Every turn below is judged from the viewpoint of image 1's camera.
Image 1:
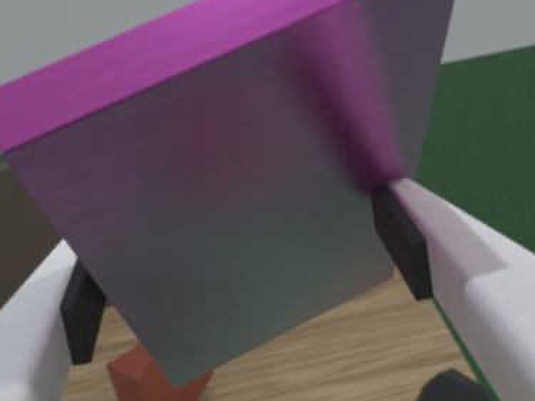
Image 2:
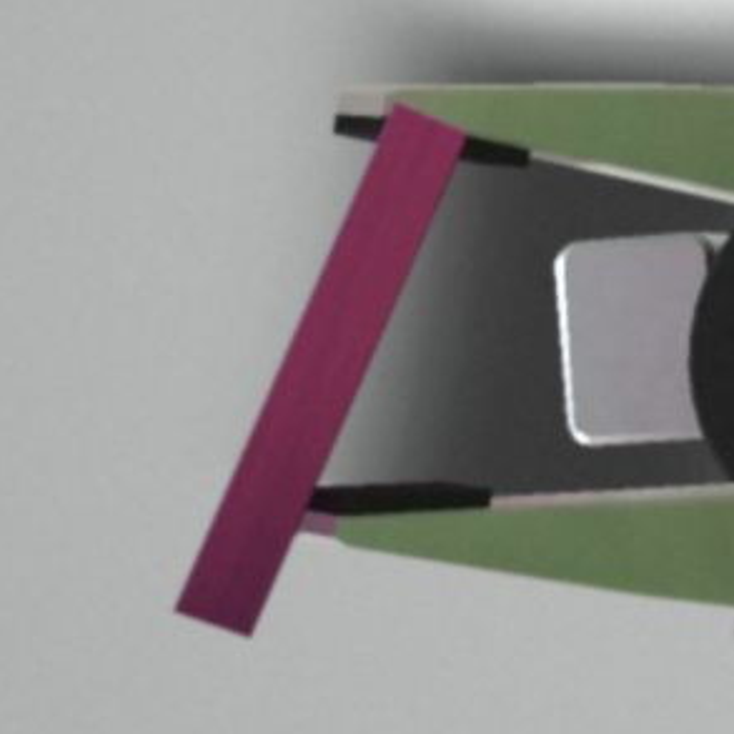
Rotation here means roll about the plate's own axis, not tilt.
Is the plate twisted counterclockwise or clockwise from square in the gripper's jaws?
Counterclockwise

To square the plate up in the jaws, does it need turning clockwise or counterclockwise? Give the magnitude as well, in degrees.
Clockwise, 16.4 degrees
